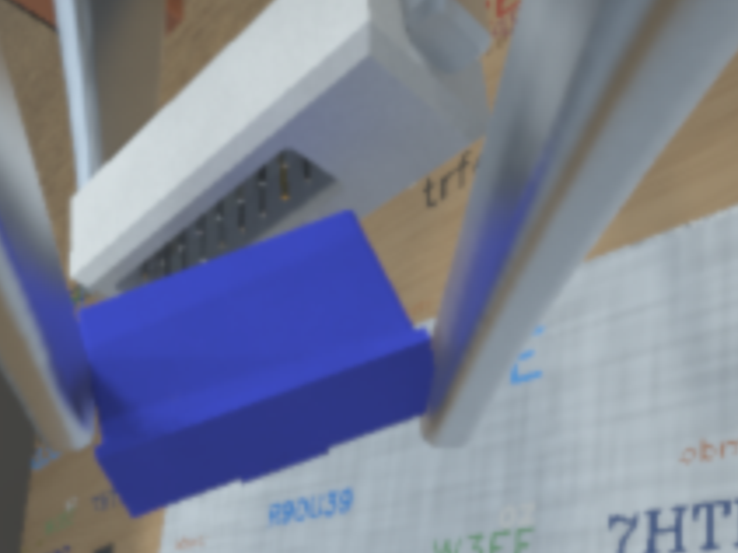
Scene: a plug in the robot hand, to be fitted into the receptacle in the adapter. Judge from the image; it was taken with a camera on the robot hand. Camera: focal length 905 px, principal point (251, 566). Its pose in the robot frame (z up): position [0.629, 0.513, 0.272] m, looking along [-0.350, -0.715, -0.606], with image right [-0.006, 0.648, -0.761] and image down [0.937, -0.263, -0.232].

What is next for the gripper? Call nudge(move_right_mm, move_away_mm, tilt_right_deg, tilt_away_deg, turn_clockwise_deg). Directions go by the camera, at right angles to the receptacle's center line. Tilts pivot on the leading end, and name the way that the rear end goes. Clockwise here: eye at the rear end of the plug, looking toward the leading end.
nudge(0.0, 5.6, -11, 18, -35)
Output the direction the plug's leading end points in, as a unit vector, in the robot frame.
[-0.94, -0.35, 0.01]
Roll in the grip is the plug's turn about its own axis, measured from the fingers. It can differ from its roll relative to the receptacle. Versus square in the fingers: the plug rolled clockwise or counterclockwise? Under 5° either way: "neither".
counterclockwise
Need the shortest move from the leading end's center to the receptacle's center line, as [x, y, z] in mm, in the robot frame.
[-0.3, -4.3, -3.6]
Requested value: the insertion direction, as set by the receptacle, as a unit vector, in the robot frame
[-1.00, 0.00, 0.07]
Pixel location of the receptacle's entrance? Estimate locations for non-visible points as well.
(221, 240)
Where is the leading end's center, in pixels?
(223, 292)
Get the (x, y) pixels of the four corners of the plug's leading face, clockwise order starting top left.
(74, 309), (352, 205), (365, 275), (106, 370)
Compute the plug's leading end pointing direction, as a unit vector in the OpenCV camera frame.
[-0.23, -0.79, 0.57]
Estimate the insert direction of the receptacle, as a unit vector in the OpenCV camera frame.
[-0.05, -0.95, 0.30]
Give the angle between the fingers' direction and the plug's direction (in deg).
75°
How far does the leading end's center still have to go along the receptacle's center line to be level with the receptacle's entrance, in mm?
12 mm
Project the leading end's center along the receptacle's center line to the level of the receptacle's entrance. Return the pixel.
(219, 213)
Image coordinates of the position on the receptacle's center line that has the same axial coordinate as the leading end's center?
(225, 317)
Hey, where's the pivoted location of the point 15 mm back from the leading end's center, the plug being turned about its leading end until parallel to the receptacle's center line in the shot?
(228, 396)
